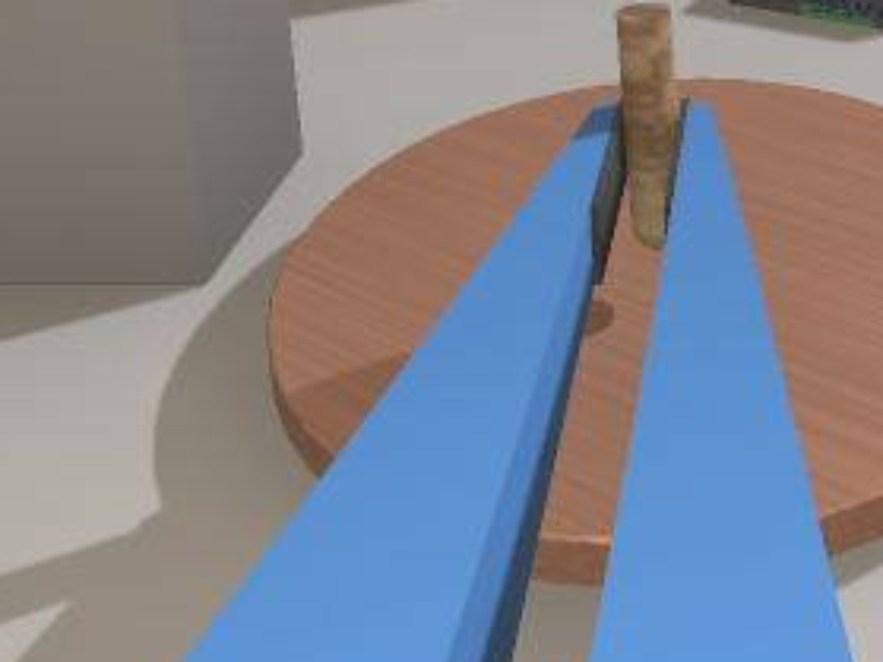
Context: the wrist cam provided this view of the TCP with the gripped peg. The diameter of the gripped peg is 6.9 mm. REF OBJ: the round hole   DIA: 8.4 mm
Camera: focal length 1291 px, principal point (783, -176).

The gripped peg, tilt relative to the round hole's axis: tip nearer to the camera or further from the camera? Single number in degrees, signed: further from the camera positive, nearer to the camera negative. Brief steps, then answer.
If it were straight, the gripped peg would be seen about 58° from end-on
It's seen about 62° from end-on
Its back end leans 62 - 58 = 4° further from the camera, so its tip points nearer to the camera
=> -4
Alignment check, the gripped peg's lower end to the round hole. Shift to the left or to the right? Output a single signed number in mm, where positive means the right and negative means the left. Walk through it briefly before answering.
Tip at (659, 246), round hole at (580, 316)
Gap along the axis ≈ 8.8 mm
Pushed straight in, it lands at (661, 304)
Its miss has a component of 81.5 px to the right
Scale that way ≈ 7.66 px/mm
Offset = 81.5 / 7.66 = 10.6 mm
=> -10.6
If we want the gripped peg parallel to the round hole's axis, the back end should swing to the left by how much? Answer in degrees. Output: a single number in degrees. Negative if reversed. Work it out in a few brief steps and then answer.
Tip at (659, 246)
30 mm back along its center line: (644, 27)
If it were straight, that would be at (654, 33)
The difference has a component of 9.1 px to the left
At about 7.95 px/mm, that's 9.1 / 7.95 = 1.1 mm
Its back end leans asin(1.1 / 30) = 2° that way, so its tip points to the right
=> -2
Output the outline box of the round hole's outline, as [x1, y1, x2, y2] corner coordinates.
[548, 297, 612, 336]
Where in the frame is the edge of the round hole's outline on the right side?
(612, 313)
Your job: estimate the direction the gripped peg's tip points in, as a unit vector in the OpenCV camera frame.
[0.05, 0.98, 0.17]
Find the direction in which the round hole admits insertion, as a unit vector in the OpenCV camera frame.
[0.00, 0.97, 0.24]
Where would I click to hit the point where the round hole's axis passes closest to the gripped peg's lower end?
(577, 256)
